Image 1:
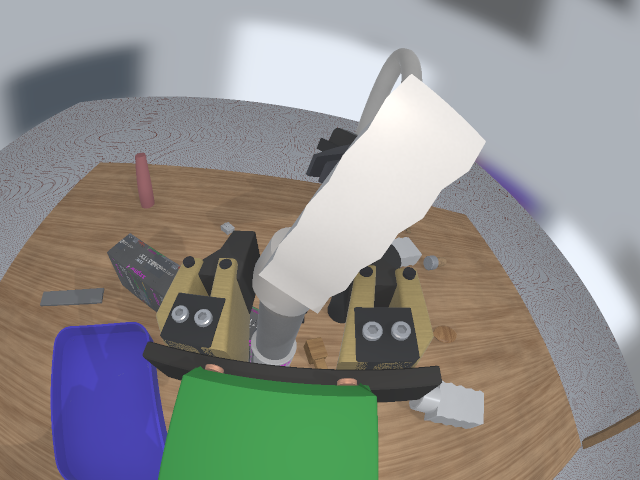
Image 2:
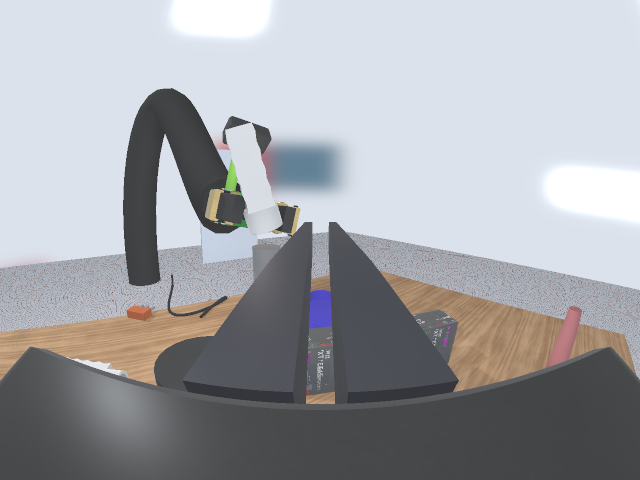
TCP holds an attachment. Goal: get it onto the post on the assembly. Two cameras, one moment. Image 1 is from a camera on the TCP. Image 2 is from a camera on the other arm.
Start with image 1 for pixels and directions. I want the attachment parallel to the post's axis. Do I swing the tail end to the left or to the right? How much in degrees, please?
18 degrees left
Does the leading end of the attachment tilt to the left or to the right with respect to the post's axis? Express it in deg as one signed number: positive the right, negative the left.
-18
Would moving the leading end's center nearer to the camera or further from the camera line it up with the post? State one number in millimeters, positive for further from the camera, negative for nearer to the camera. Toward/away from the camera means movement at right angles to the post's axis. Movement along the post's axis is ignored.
+5.2
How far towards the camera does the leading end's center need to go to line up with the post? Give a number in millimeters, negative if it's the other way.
-5.2
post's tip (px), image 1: [285, 296]
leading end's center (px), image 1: [283, 285]
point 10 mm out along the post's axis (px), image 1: [288, 284]
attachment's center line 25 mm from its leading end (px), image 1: [313, 250]
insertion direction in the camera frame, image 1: [-0.23, 0.73, 0.65]
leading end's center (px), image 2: [266, 228]
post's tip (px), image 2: [266, 246]
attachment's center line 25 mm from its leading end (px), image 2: [258, 201]
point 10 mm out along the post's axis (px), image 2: [266, 235]
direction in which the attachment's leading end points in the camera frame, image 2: [0.23, 0.91, 0.34]
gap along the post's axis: 15.5 mm
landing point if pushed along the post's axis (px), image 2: [266, 245]
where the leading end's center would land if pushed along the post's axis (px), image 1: [279, 304]
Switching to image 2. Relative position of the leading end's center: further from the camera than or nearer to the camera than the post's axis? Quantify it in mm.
5.5 mm further
